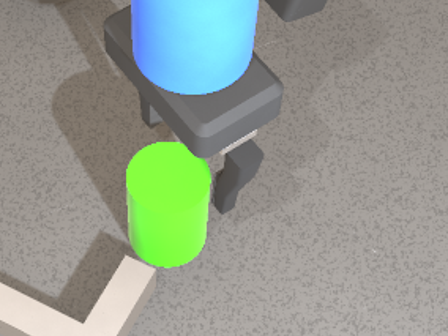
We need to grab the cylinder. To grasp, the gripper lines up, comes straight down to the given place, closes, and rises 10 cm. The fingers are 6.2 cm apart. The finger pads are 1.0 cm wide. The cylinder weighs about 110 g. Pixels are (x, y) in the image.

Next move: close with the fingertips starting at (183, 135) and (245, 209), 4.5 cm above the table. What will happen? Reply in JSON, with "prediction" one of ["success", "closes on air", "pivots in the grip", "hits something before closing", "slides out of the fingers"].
{"prediction": "closes on air"}
